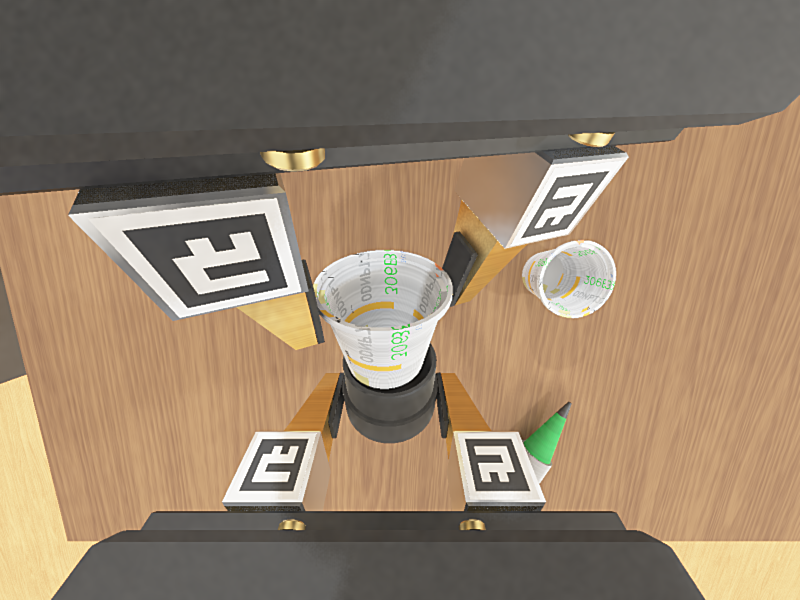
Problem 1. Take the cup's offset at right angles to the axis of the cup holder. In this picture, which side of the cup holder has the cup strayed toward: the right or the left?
It has strayed toward the left.
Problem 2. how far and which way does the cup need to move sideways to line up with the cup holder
1 mm right
